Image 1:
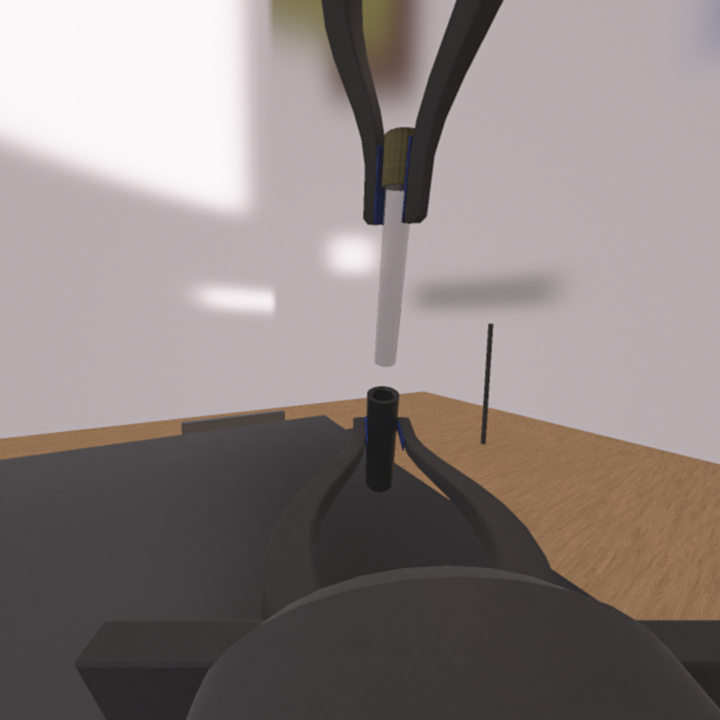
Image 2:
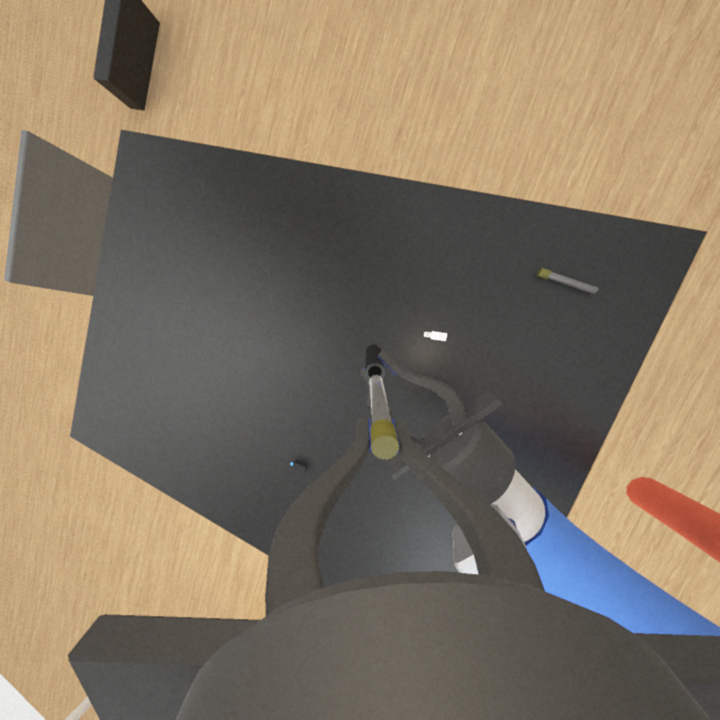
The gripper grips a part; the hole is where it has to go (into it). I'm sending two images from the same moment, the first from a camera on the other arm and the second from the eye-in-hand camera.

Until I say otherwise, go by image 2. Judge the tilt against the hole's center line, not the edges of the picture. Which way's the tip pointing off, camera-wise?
Away from the camera.
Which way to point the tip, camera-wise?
Toward the camera.
